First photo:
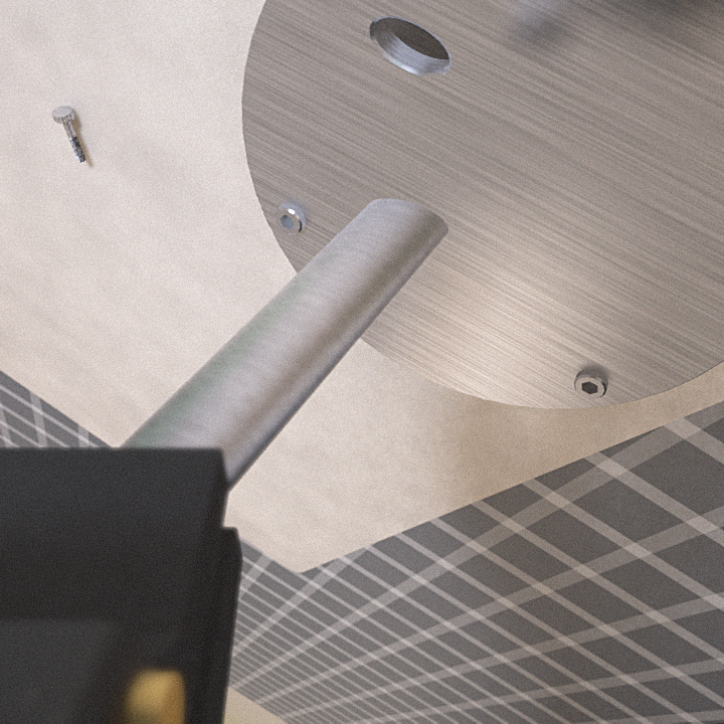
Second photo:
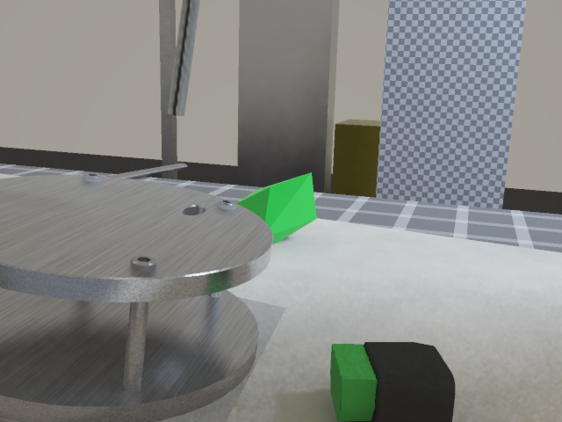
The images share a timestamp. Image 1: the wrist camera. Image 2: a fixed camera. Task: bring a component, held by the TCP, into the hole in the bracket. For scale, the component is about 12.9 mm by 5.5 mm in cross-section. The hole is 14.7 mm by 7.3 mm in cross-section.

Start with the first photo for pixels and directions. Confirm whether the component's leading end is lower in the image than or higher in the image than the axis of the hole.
Lower
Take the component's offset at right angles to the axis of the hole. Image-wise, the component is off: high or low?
Low
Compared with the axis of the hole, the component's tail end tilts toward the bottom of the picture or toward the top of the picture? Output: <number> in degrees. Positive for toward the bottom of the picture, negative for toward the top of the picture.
-1
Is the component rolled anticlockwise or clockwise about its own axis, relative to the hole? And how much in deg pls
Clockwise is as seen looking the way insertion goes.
Anticlockwise, 18 degrees
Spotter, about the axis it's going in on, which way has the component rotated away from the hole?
Counterclockwise
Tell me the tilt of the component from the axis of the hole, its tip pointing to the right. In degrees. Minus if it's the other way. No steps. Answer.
5
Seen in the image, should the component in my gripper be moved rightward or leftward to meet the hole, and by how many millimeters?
Leftward, 14.4 mm
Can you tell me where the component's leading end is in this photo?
(407, 218)
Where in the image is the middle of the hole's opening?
(409, 46)
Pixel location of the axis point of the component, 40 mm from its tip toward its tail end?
(243, 394)
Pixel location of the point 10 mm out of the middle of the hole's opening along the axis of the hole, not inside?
(386, 70)
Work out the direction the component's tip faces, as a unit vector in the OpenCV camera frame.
[0.49, -0.60, 0.63]
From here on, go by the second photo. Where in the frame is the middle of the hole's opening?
(193, 210)
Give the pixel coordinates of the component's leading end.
(176, 114)
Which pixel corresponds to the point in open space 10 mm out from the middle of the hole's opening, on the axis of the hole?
(196, 183)
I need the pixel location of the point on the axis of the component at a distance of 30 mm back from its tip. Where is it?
(188, 20)
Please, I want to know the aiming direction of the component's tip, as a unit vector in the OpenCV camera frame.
[-0.17, 0.97, 0.17]
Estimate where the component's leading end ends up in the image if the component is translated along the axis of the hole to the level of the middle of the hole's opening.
(165, 218)
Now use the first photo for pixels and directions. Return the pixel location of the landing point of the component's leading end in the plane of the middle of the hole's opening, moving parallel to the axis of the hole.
(484, 111)
